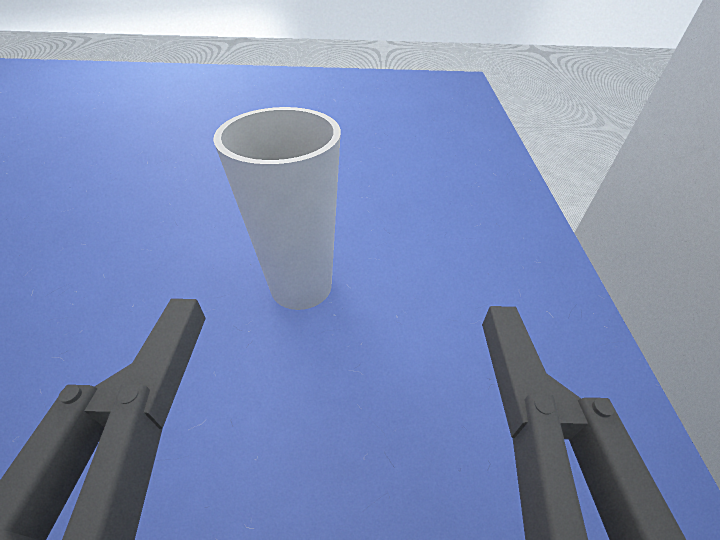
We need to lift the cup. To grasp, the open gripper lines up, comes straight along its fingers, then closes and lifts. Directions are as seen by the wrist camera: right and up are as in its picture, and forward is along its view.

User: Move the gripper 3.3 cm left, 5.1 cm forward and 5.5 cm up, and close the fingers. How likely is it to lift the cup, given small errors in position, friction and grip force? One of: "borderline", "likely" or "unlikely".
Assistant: unlikely

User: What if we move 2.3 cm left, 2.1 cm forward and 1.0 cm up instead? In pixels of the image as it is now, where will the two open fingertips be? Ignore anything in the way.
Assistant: (165, 277) and (408, 282)

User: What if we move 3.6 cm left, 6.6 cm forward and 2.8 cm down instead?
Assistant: (186, 349) and (371, 354)

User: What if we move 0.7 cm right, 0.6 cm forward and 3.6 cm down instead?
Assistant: (230, 410) and (500, 417)

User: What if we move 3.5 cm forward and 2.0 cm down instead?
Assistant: (236, 347) and (457, 352)
